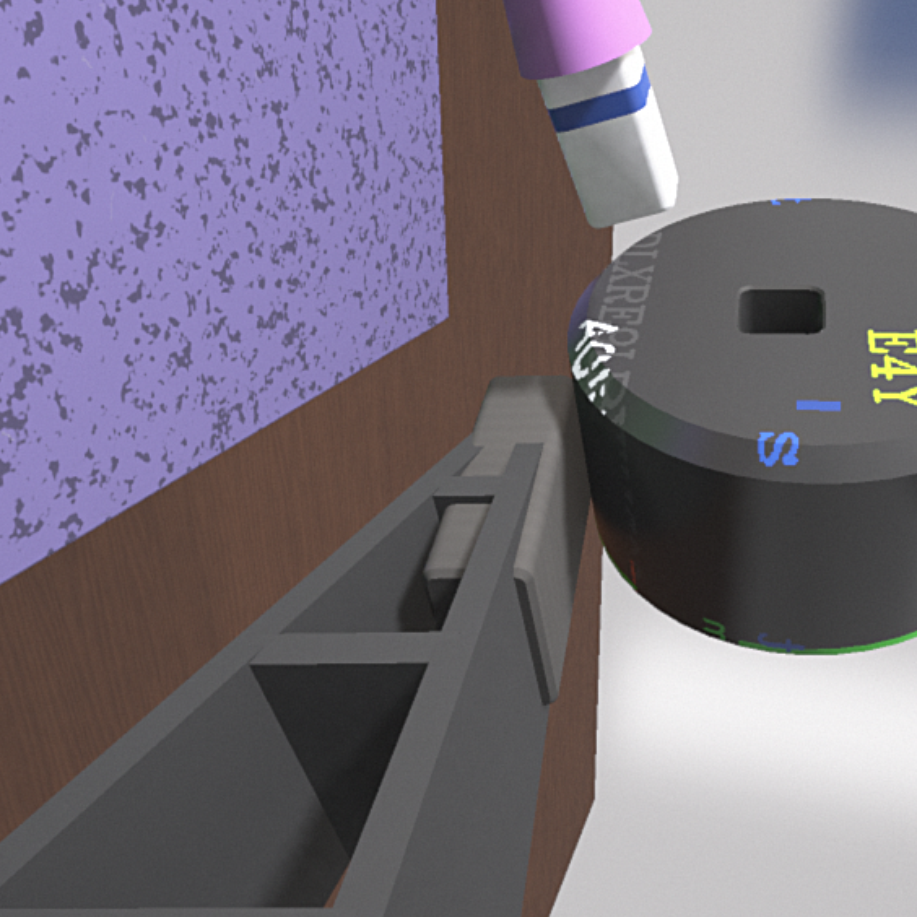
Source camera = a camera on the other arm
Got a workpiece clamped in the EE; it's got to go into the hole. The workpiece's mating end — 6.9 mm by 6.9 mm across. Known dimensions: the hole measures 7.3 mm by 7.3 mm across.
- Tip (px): (635, 203)
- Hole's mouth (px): (780, 308)
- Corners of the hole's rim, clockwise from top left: (740, 286), (822, 287), (823, 332), (736, 331)
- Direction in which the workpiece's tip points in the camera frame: [0.26, 0.76, 0.59]
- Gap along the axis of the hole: 1.07 cm
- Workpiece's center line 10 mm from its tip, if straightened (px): (623, 73)
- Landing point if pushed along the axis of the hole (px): (645, 318)
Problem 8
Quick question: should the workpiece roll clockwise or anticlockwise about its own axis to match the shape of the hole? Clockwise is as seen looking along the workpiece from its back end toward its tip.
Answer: Clockwise
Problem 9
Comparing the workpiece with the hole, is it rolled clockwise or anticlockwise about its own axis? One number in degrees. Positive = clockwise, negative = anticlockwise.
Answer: -4
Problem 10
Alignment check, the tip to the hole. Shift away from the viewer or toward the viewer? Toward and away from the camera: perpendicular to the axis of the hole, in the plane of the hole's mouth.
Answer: Away
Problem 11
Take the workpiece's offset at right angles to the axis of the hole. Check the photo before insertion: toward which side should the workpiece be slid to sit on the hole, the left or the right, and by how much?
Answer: The right, 11.7 mm
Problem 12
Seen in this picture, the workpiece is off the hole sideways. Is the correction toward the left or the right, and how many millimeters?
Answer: Toward the right, 11.7 mm
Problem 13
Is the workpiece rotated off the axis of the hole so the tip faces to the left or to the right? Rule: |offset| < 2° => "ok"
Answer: Right
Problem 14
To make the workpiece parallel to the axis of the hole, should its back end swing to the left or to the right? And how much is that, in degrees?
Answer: 13° right
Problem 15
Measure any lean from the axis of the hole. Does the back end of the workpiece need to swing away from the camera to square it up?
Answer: No
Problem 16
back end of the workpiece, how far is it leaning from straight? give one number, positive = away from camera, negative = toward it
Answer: +5°
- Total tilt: 14°
